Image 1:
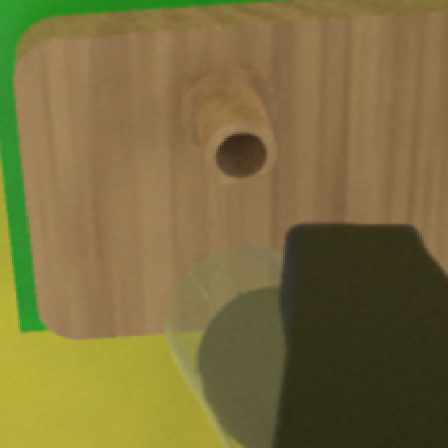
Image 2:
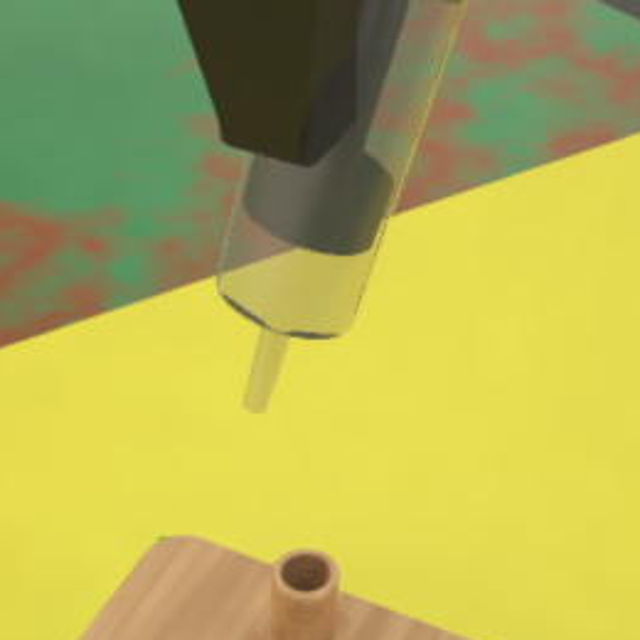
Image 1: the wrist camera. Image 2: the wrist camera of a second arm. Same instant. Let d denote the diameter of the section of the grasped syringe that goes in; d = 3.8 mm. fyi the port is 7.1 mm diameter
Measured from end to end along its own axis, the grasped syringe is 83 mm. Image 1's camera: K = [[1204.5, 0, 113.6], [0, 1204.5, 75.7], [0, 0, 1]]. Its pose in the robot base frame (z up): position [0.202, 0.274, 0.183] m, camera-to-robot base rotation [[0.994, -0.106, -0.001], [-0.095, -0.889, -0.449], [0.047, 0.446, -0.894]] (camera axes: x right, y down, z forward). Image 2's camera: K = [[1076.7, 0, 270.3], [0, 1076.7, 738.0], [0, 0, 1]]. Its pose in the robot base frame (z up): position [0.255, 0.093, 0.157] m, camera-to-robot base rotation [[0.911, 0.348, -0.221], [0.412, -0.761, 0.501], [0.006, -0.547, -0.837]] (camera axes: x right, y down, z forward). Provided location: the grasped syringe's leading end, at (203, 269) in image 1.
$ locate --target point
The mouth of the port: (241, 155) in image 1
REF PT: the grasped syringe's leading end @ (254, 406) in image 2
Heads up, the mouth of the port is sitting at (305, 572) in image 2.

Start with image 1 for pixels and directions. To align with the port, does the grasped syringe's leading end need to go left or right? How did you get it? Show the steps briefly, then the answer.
Tip at (203, 269), port at (241, 155)
Gap along the axis ≈ 25.8 mm
Pushed straight in, it lands at (181, 157)
Its miss has a component of 58.3 px left
Scale that way ≈ 7.37 px/mm
Offset = 58.3 / 7.37 = 7.9 mm
Answer: Right

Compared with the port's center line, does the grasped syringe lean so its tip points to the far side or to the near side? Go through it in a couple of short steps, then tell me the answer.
Tip at (203, 269)
20 mm back along its center line: (257, 341)
If it were straight, that would be at (225, 385)
The difference has a component of 30.0 px to the near side
At about 7.71 px/mm, that's 30.0 / 7.71 = 3.9 mm
Its back end leans asin(3.9 / 20) = 11° that way, so its tip points to the far side
Answer: Far side

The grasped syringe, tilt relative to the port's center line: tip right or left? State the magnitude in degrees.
Left, 12°
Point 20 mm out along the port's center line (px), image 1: (264, 239)
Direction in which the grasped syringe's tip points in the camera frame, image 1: [-0.20, -0.21, 0.96]
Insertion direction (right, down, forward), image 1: [-0.05, -0.45, 0.89]
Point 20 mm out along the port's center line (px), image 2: (311, 464)
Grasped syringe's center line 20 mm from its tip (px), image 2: (300, 250)
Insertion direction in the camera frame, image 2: [-0.01, 0.55, 0.84]
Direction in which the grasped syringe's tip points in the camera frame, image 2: [-0.26, 0.63, 0.73]
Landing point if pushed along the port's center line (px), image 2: (255, 551)

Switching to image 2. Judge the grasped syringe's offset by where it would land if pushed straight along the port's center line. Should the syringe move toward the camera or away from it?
toward

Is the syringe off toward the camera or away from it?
away
